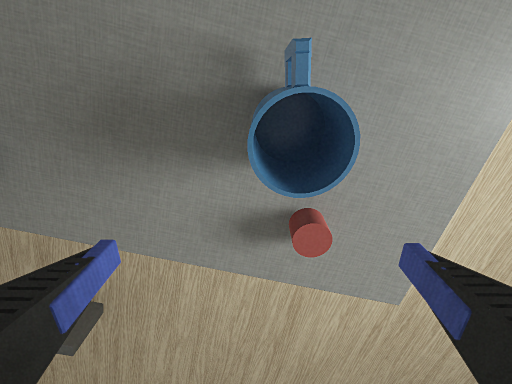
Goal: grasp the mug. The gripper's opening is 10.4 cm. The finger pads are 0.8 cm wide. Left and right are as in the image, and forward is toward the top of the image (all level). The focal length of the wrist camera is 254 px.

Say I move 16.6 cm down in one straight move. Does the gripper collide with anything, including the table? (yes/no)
yes
